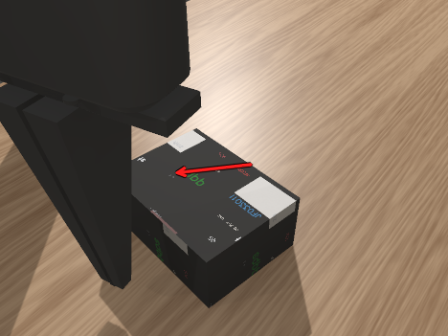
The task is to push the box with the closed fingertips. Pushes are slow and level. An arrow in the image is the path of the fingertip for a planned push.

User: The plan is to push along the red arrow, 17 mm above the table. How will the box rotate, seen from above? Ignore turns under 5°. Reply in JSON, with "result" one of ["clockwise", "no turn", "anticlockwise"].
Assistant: {"result": "anticlockwise"}
